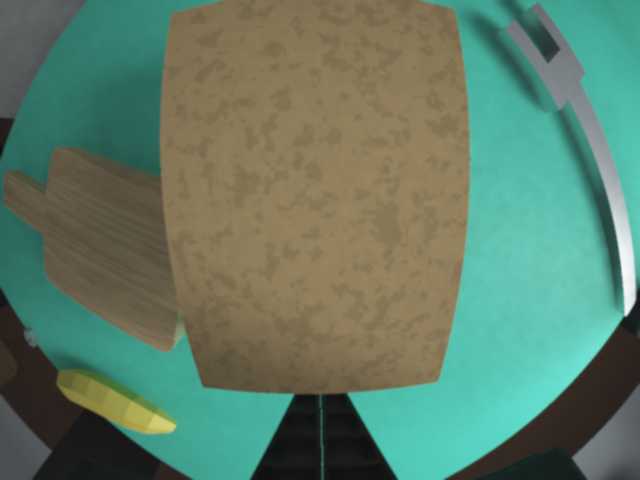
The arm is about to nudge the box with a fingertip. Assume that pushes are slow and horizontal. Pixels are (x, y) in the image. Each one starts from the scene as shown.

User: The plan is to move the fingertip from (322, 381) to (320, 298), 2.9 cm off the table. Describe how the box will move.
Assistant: It slides along with almost no turn.

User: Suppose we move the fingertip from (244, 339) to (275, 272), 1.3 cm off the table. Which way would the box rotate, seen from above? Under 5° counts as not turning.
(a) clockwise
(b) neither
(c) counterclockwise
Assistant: b

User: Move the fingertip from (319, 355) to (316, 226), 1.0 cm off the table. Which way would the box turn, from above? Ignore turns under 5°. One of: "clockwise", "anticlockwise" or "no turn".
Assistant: no turn

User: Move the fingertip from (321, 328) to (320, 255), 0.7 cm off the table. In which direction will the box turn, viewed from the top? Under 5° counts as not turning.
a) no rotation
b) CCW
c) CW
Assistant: a
